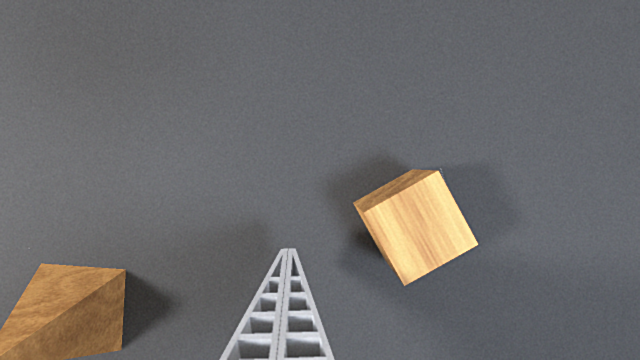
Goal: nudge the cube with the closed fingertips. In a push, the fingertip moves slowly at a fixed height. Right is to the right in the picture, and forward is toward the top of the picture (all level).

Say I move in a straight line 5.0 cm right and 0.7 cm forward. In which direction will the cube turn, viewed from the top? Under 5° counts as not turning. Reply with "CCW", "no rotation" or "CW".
CCW

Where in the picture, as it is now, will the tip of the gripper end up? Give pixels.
(414, 247)

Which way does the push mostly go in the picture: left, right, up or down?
right

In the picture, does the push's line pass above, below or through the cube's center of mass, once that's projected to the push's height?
Below it
